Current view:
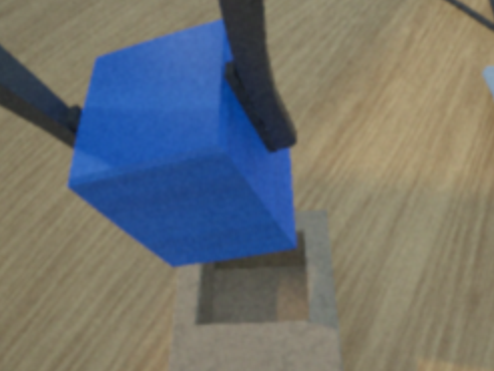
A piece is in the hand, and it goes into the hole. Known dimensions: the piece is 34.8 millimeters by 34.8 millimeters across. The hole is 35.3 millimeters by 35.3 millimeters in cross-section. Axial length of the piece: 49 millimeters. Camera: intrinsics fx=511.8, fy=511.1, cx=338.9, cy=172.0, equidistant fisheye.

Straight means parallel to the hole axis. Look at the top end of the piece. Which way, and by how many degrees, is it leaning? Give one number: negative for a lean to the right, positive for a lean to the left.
+16°
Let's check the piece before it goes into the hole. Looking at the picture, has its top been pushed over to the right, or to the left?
Left
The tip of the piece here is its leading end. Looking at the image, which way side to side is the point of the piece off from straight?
Right
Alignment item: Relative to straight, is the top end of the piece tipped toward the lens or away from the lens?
The top end is tipped 11° toward the lens.
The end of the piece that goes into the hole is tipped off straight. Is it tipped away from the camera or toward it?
away
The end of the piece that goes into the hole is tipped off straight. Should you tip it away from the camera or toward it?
toward
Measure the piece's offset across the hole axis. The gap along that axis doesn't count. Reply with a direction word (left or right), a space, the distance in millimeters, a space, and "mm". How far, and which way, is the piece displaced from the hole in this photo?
left 1.2 mm
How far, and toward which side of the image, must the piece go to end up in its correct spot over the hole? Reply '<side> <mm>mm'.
right 1.2mm
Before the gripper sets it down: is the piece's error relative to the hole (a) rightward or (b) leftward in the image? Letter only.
b
